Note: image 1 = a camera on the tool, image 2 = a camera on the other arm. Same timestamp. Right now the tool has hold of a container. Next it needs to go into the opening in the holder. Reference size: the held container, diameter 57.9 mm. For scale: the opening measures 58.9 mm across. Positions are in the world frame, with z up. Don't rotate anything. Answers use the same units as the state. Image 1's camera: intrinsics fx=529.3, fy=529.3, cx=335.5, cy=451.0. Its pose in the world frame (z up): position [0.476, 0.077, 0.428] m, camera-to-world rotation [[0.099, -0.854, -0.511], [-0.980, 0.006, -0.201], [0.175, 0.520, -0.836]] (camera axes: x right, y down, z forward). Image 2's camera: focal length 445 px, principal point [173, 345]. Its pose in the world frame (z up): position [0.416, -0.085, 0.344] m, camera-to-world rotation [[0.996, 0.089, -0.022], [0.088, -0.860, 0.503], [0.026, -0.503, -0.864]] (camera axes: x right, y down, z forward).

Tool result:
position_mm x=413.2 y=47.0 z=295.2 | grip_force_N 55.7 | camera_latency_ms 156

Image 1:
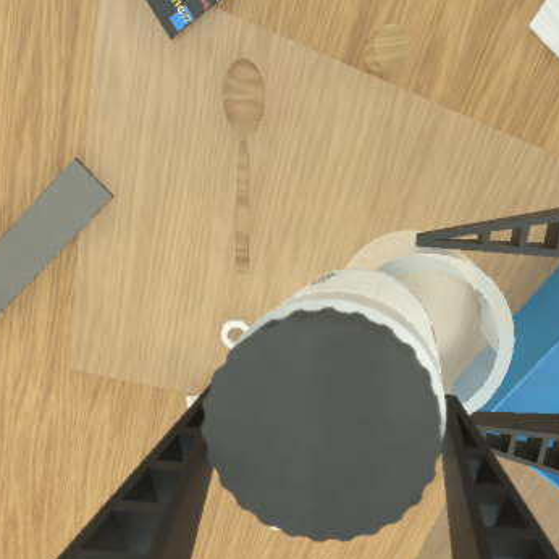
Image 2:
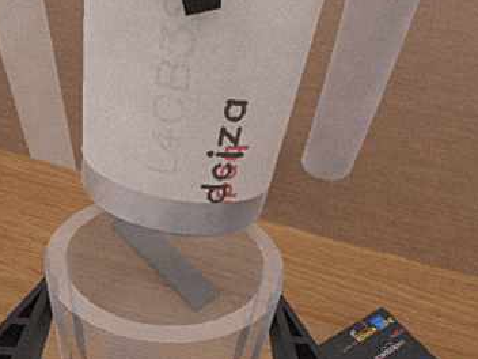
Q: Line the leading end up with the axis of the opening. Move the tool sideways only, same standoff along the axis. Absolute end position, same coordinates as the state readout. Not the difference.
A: x=413.5 y=22.9 z=300.3

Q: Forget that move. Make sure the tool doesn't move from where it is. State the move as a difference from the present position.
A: x=0.0 y=0.0 z=0.0
